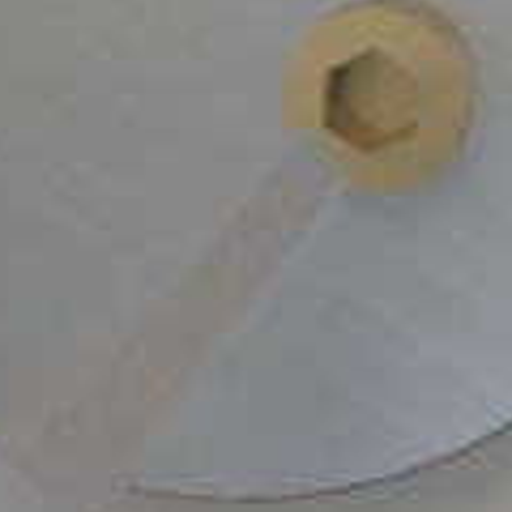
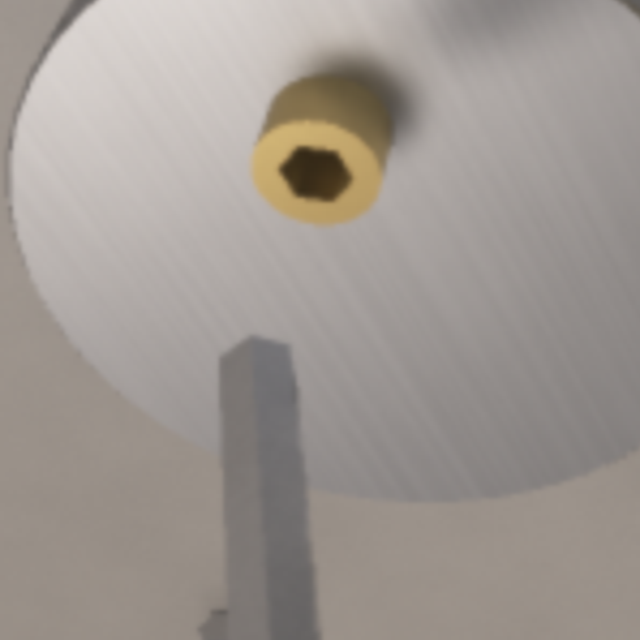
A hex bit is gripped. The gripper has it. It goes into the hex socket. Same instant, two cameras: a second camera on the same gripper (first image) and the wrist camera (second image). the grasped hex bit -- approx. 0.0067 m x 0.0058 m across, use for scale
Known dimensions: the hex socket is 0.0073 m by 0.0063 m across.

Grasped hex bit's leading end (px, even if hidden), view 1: (295, 177)
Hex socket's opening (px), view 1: (371, 101)
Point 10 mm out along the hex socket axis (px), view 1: (344, 128)
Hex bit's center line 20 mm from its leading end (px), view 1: (156, 343)
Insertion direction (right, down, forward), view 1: [0.15, 0.02, 0.99]
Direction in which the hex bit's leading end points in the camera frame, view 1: [0.30, -0.21, 0.93]
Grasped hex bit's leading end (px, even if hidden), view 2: (257, 364)
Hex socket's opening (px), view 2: (316, 174)
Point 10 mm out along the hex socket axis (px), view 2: (295, 242)
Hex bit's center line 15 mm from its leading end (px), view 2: (265, 485)
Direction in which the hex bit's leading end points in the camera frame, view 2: [-0.23, -0.48, 0.84]
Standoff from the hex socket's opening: 26 mm
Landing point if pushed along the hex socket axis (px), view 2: (315, 174)
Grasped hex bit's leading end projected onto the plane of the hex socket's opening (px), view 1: (372, 100)

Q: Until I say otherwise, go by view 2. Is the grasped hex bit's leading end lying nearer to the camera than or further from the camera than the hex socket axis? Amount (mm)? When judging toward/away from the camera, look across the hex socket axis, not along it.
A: 0 mm

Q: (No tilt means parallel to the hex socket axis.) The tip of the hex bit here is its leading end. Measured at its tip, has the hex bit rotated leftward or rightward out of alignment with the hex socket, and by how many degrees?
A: Leftward, 12°

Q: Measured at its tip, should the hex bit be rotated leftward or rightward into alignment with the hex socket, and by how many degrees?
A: Rightward, 12°

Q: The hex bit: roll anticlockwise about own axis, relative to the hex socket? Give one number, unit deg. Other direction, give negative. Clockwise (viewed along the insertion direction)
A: -18

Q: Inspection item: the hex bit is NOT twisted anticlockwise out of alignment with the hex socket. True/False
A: True

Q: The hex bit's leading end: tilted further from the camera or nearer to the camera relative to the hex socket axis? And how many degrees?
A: Further, 10°

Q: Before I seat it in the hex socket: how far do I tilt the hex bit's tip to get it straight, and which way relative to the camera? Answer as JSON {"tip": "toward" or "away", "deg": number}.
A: {"tip": "toward", "deg": 10}
